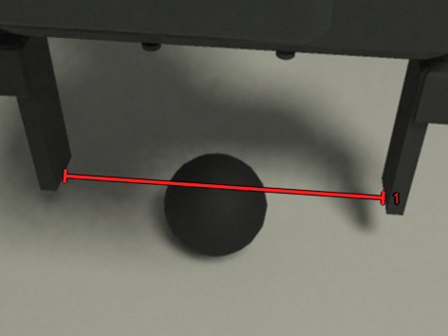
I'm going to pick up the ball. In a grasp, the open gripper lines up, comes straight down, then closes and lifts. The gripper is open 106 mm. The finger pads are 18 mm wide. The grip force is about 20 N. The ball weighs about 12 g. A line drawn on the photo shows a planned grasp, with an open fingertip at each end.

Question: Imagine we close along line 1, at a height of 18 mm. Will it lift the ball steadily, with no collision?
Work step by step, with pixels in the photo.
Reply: Open fingertips: (65, 175) and (383, 197)
Way in: clear.
The fingers overlap it by 15 mm from their tips.
Width at the pads: 32 mm
Once gripped, the pads press on it about 10° from head-on.
Weight: about 12 g
Center of mass: (215, 205), 7 mm horizontally from the middle of where it's gripped
The pads can hold that.
Answer: Yes.
